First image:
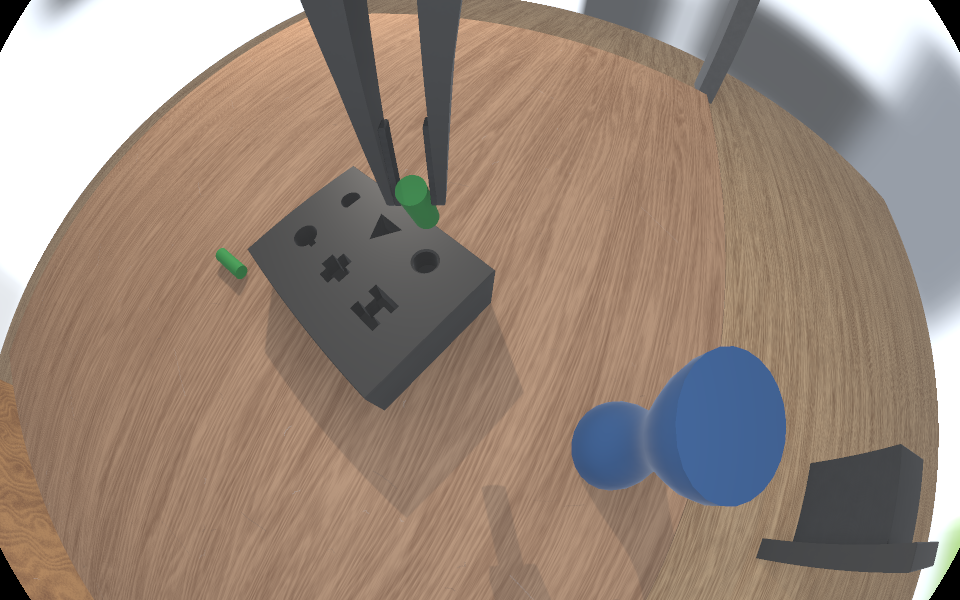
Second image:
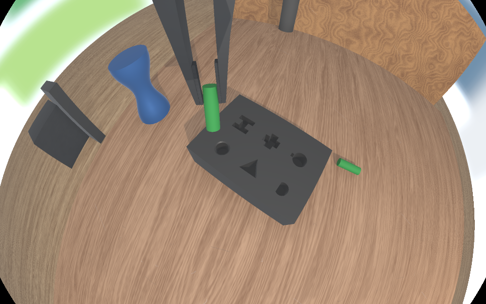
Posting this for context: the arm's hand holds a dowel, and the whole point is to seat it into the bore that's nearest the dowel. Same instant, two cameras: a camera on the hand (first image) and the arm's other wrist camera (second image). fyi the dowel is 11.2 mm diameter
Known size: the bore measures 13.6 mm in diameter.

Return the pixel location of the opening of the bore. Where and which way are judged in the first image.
(425, 261)
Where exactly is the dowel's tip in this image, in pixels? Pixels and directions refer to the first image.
(426, 216)
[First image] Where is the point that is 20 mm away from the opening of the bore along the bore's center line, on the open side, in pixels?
(420, 238)
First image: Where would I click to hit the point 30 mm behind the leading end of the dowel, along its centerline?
(413, 195)
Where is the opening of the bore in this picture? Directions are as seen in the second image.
(222, 148)
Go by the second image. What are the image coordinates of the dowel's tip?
(213, 128)
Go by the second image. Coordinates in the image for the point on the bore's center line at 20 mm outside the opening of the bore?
(220, 137)
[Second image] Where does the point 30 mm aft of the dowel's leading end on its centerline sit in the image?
(210, 92)
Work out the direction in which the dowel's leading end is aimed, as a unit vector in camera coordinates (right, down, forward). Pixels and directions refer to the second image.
[-0.02, 0.78, 0.63]
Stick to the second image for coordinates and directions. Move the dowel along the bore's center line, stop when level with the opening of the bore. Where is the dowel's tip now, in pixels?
(217, 148)
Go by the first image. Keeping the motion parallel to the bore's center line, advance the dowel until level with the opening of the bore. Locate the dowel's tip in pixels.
(433, 260)
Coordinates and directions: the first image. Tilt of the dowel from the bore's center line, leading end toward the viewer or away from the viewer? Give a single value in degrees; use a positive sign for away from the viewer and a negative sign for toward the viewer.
24
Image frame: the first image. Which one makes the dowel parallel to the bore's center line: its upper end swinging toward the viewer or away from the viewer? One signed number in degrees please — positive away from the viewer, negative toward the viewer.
24
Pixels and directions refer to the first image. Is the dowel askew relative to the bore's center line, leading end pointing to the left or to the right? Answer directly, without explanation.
Right
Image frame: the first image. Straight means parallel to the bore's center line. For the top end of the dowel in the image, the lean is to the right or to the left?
left
